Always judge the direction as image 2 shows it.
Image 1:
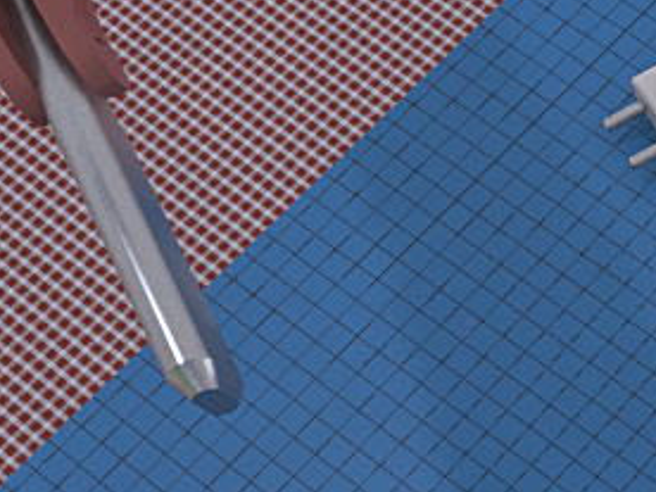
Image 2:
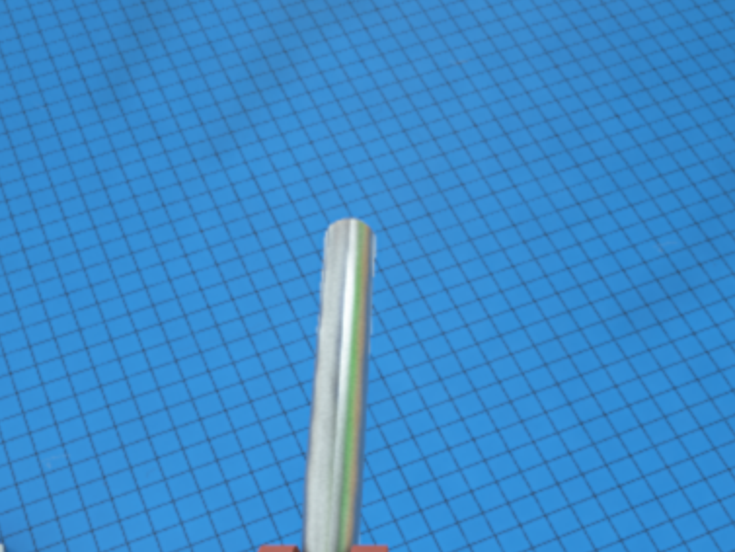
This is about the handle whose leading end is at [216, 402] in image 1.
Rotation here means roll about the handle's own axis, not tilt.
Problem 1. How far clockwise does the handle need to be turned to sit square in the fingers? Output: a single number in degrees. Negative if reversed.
-5
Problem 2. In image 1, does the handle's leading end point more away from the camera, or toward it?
Toward
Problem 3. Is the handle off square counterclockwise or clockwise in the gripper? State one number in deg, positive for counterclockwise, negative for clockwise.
-5
